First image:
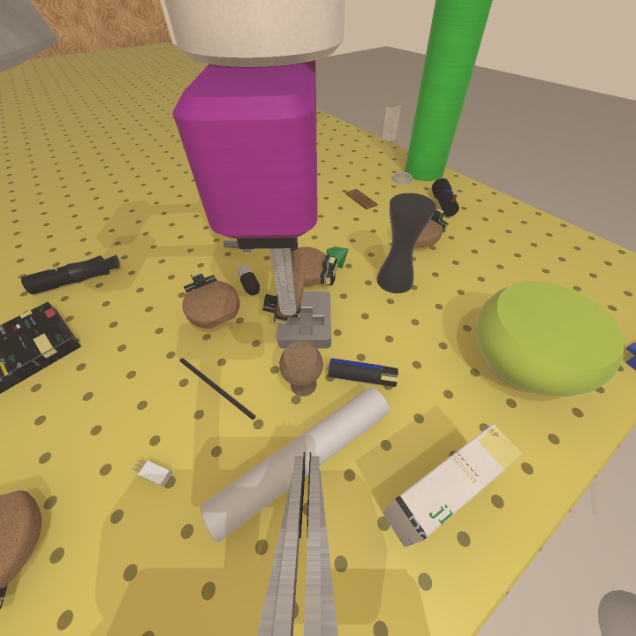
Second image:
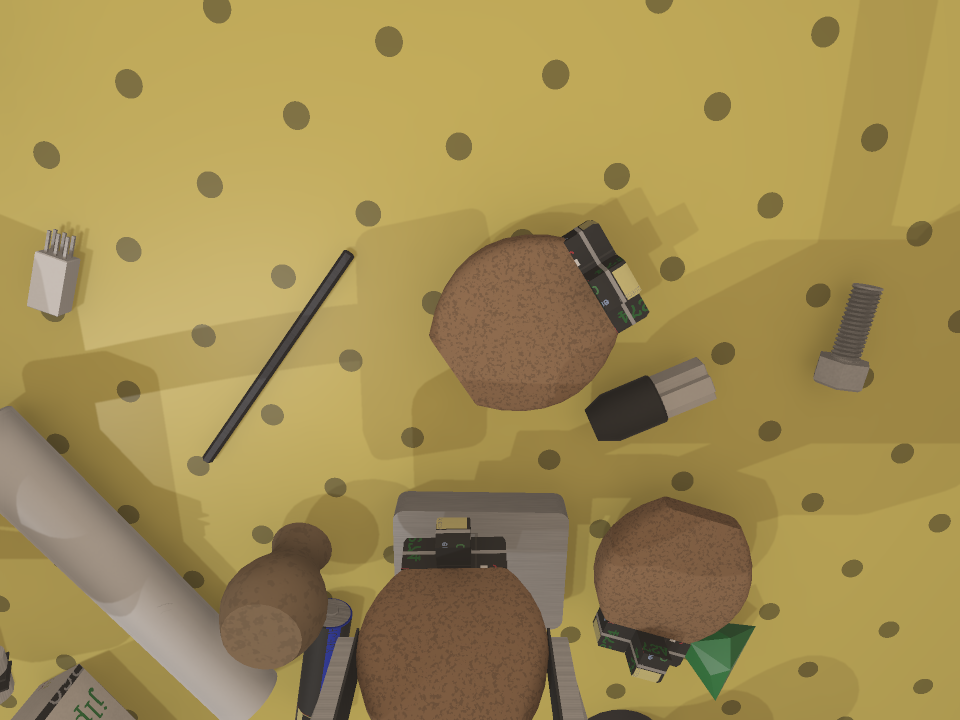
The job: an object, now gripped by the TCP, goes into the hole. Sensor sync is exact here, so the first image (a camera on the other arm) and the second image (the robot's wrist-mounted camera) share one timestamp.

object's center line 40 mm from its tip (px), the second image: (452, 694)
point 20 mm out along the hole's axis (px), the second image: (457, 619)
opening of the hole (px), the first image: (306, 320)
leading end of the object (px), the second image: (455, 546)
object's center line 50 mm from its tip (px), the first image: (298, 263)
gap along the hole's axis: 13.6 mm
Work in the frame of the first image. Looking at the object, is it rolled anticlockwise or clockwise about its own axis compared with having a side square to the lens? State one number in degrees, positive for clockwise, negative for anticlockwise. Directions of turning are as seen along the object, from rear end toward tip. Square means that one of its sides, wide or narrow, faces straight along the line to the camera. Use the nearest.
-13
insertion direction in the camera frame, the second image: [0.00, -0.31, 0.95]
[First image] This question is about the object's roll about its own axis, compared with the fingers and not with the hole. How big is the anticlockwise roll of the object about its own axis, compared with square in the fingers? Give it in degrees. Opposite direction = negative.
0
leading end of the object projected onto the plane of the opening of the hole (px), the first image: (282, 321)
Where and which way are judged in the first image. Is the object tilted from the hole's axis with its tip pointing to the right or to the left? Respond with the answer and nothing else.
left
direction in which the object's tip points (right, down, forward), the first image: [-0.35, 0.61, 0.71]
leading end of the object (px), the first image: (280, 310)
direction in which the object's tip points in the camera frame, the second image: [-0.01, -0.64, 0.77]
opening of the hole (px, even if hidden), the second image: (459, 574)
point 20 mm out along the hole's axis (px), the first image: (304, 303)
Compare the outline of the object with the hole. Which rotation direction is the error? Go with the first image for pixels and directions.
Counterclockwise
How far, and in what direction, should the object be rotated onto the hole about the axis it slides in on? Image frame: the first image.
2 degrees clockwise
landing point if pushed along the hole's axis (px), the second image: (457, 519)
